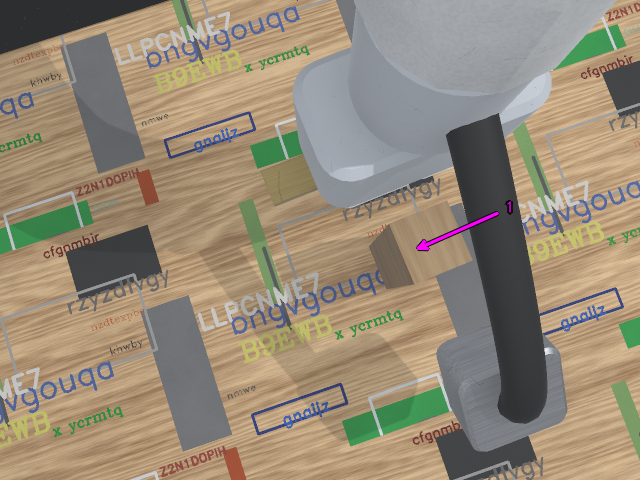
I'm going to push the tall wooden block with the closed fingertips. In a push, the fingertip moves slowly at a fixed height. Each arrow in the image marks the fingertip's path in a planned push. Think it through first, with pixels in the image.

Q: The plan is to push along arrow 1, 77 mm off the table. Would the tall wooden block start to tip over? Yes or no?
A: Center of mass: [411, 252]
Path: [497, 213] to [418, 248]
The push is 77 mm up, and the edge of the base is 12 mm past the center of mass.
Tipping takes table friction over about 0.2, and most tables have more.
Answer: Yes
